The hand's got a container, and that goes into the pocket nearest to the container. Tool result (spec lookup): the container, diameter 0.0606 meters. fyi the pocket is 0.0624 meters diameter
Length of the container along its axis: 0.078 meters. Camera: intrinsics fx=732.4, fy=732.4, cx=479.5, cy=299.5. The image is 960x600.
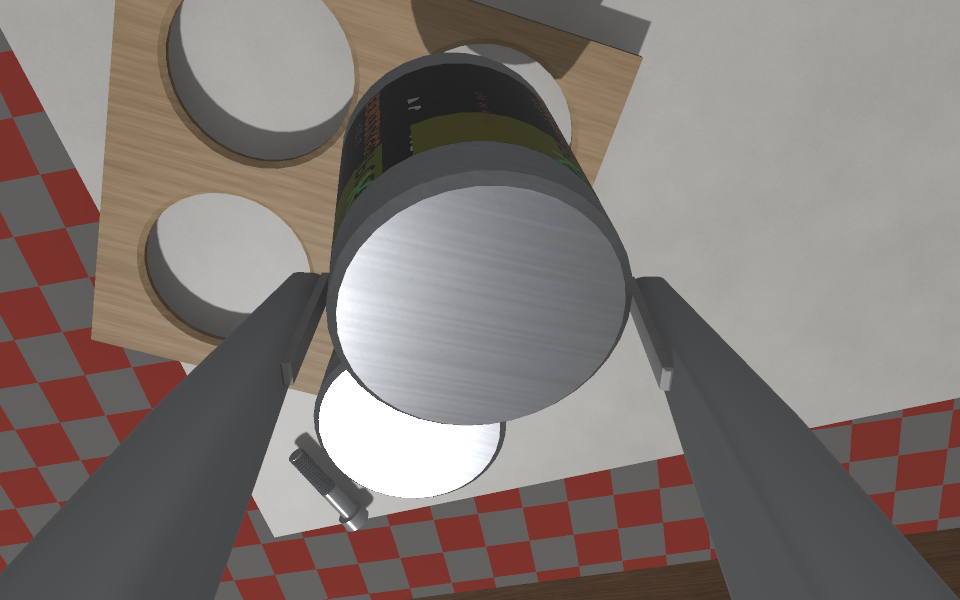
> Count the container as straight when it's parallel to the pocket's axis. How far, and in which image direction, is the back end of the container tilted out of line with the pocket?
7° to the right

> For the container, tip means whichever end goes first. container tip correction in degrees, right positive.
7

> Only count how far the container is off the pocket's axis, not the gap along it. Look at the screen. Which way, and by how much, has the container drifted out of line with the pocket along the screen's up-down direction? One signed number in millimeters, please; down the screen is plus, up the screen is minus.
-7.1 mm

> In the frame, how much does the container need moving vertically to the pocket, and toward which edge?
7.1 mm, toward the bottom edge

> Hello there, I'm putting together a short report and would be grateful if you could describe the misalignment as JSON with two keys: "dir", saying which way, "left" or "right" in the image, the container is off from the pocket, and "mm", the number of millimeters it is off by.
{"dir": "left", "mm": 8.9}

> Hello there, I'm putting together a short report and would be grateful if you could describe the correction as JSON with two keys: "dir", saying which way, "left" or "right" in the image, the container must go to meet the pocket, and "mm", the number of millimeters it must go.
{"dir": "right", "mm": 8.9}

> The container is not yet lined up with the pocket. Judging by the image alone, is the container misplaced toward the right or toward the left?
Toward the left

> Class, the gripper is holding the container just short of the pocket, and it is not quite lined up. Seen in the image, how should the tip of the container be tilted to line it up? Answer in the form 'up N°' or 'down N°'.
down 7°

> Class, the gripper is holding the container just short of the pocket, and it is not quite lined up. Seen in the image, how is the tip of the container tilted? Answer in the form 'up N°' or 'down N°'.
up 7°

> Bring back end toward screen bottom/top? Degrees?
Toward screen top, 7°
